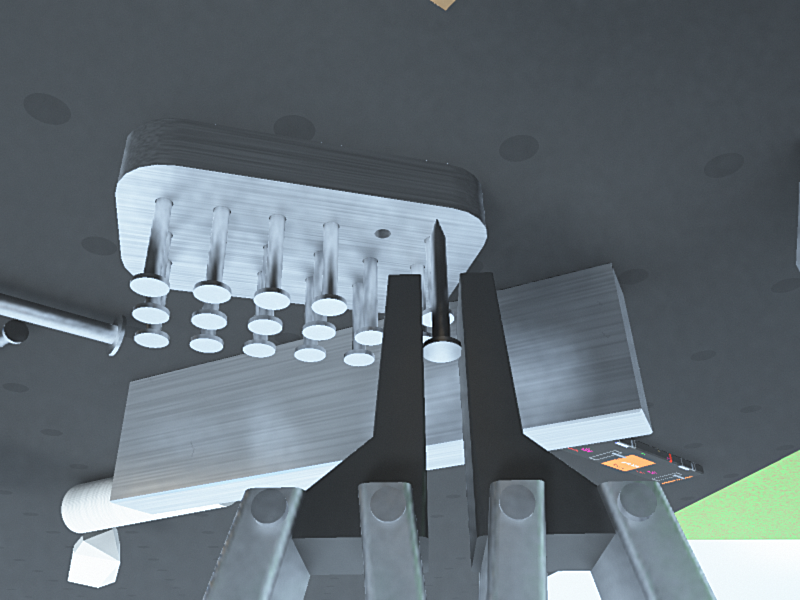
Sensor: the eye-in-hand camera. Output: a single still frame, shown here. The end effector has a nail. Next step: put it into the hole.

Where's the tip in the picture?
(436, 219)
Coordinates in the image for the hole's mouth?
(382, 233)
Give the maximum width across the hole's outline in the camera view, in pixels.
16 px
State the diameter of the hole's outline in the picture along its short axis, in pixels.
9 px
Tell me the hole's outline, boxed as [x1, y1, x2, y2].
[374, 229, 390, 238]
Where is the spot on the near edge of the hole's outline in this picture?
(382, 229)
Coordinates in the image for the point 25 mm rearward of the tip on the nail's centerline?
(441, 334)
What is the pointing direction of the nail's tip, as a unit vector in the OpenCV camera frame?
[0.00, -0.82, 0.57]
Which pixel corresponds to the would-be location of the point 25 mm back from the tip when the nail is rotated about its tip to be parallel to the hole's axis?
(444, 340)
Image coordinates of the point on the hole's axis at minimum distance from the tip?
(383, 262)
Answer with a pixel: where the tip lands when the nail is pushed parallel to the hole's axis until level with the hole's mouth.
(434, 189)
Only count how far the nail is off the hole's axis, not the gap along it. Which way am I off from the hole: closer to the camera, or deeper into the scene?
Closer to the camera.
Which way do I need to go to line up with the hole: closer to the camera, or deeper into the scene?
Deeper into the scene.
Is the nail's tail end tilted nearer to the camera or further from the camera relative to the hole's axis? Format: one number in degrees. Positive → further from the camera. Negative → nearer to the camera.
-5
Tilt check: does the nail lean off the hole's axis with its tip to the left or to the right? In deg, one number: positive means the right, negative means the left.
+1
